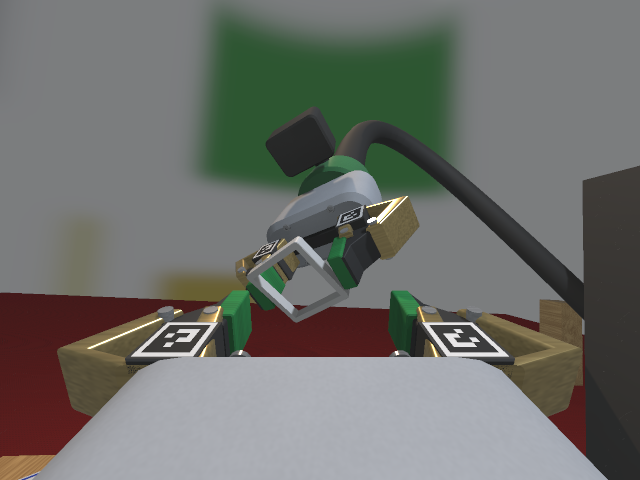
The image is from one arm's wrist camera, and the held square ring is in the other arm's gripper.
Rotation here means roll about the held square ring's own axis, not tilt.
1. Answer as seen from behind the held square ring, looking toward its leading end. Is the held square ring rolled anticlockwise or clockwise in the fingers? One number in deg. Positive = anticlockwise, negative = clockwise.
-13
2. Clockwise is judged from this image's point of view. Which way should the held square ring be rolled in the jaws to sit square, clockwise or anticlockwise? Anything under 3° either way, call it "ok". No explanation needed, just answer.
Clockwise
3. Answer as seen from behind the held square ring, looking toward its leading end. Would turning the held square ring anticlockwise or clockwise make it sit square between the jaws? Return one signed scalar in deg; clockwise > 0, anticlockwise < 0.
-13
